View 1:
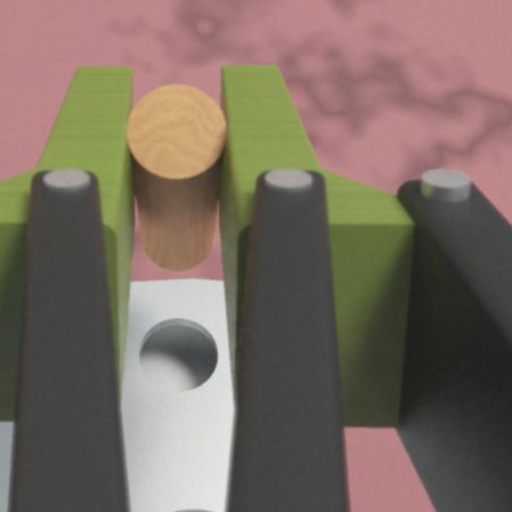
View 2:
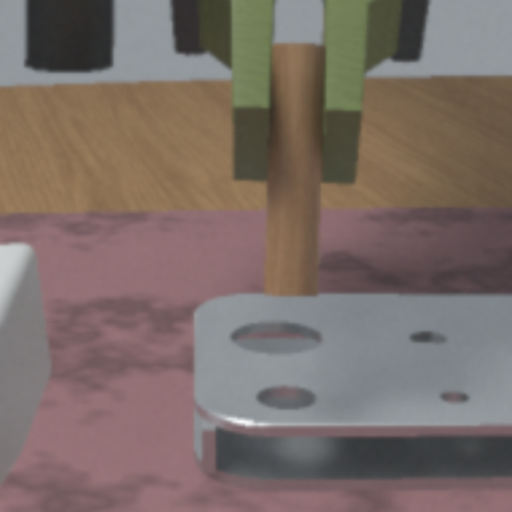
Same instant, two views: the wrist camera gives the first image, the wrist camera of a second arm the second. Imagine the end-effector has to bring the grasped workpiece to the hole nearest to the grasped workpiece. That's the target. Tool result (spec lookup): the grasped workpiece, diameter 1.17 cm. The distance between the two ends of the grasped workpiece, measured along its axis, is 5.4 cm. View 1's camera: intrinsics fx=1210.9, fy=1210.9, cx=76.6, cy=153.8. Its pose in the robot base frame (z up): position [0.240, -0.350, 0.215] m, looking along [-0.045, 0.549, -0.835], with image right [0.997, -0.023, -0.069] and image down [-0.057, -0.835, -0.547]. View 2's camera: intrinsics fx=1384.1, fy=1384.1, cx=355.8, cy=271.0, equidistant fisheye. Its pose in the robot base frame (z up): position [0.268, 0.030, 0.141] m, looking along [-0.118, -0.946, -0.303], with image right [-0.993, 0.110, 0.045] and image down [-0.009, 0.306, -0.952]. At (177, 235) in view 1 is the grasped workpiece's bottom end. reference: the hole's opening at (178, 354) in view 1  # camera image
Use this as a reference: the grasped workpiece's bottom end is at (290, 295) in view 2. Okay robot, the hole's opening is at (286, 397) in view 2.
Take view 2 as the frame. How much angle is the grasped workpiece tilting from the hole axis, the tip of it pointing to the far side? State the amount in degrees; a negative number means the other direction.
-16
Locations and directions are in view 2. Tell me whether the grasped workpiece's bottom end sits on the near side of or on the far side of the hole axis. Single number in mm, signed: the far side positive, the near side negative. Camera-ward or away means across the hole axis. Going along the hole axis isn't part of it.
-8.4
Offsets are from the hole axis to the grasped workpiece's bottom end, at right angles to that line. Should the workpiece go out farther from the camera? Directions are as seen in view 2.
Yes
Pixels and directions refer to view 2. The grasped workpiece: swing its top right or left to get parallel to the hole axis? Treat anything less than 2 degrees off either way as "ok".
ok
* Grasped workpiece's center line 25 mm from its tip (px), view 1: (177, 195)
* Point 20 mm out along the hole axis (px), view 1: (178, 304)
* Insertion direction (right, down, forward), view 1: [0.07, 0.55, 0.83]
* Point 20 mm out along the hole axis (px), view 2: (288, 315)
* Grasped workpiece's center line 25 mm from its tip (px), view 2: (294, 180)
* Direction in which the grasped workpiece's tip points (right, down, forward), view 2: [-0.03, 1.00, 0.03]
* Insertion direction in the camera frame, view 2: [-0.05, 0.95, 0.30]
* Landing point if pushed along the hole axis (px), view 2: (287, 412)
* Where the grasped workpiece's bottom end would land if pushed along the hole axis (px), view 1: (177, 310)
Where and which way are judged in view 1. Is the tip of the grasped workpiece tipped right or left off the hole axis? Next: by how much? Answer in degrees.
0 degrees
